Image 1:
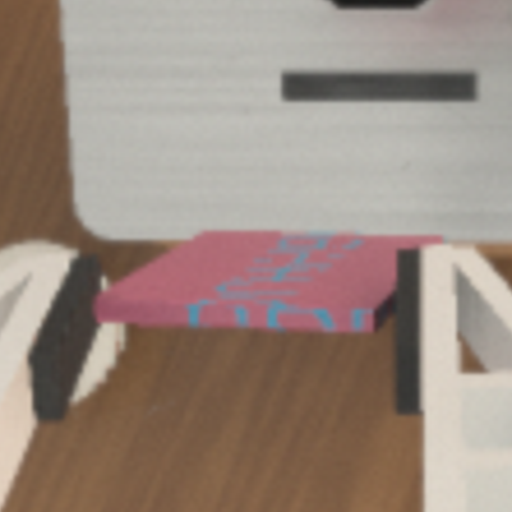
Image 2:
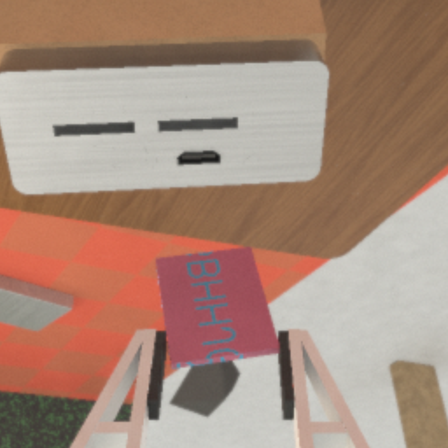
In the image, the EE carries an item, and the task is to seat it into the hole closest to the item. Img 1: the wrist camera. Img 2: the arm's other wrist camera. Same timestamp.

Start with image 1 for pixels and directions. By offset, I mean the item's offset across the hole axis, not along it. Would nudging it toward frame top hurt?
No
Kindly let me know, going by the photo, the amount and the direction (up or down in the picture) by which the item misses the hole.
Down, 2.2 mm
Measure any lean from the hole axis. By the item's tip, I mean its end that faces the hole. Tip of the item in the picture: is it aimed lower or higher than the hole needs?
lower
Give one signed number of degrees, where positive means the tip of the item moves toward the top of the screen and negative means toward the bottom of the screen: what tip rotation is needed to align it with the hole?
5
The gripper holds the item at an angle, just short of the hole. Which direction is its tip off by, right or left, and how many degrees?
Right, 6 degrees
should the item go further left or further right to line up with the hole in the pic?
further left
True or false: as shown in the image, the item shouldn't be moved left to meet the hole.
False
